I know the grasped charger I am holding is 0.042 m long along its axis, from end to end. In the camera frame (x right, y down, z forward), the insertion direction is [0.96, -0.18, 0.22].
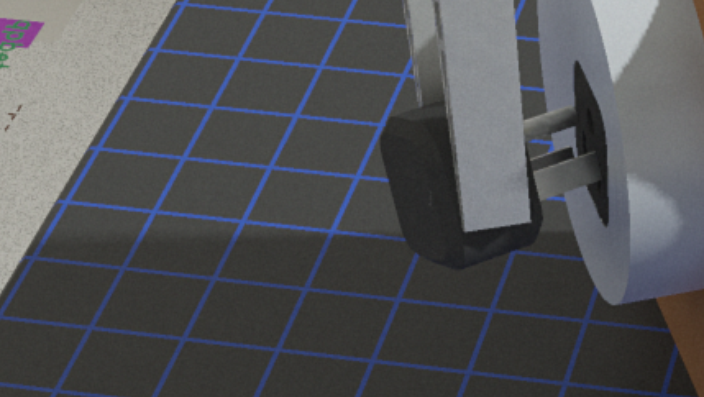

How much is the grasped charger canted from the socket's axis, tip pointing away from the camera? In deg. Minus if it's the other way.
+12.8
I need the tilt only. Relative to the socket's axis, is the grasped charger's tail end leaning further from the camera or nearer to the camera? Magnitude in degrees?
12.8° nearer
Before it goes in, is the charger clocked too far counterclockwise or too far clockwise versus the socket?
counterclockwise
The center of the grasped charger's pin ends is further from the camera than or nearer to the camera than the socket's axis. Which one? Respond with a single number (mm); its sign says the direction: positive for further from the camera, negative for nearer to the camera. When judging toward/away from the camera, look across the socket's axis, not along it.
-3.3
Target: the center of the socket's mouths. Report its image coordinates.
[590, 143]
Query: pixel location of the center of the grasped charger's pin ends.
[581, 140]
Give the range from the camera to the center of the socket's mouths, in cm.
60.4 cm
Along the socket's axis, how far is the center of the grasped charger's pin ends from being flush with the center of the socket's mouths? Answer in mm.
2.6 mm
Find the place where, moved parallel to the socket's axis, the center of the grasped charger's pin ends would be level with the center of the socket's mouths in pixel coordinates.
[592, 138]
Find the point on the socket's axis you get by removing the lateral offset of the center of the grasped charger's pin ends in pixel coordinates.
[579, 145]
